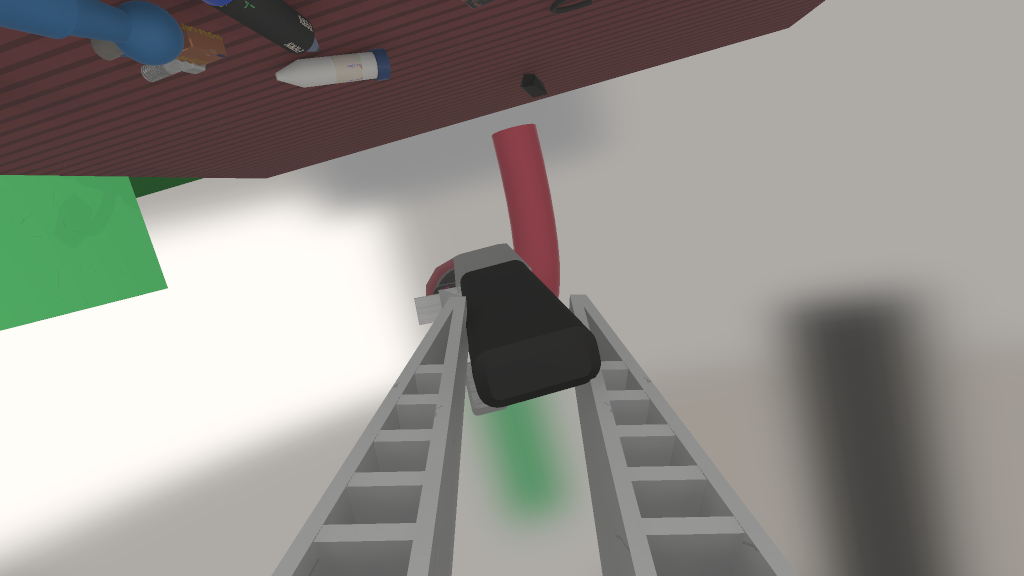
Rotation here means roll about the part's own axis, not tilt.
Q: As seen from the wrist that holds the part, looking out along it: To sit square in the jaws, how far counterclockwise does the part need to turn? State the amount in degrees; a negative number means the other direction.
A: -13

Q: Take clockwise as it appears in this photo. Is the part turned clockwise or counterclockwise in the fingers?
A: counterclockwise

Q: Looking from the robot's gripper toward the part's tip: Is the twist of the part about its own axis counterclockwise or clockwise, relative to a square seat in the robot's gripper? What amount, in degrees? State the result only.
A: counterclockwise, 13 deg

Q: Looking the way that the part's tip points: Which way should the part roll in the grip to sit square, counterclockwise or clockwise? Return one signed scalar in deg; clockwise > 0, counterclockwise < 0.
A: 13
